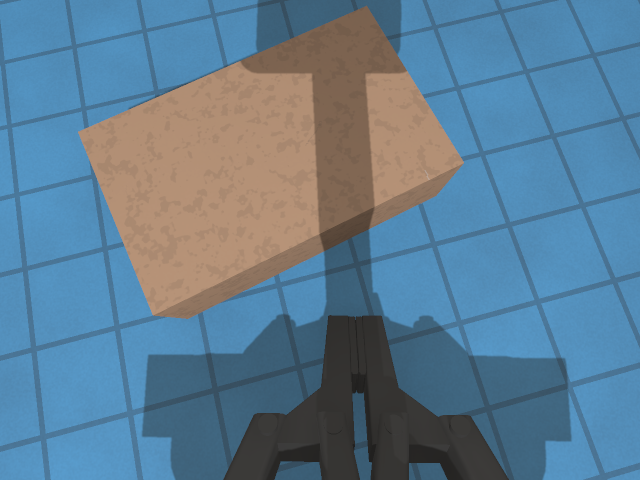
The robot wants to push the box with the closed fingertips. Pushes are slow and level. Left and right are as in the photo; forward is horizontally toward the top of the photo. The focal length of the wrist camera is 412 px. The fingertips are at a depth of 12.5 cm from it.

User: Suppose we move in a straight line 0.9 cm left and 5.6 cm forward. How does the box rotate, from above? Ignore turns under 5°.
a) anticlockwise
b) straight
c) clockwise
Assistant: a

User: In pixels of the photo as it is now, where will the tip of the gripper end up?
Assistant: (324, 153)

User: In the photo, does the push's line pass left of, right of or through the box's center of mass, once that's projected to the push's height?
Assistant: Right of it

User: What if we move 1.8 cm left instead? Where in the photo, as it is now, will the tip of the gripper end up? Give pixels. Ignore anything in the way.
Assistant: (295, 326)

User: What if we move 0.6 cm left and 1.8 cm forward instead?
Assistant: (333, 269)
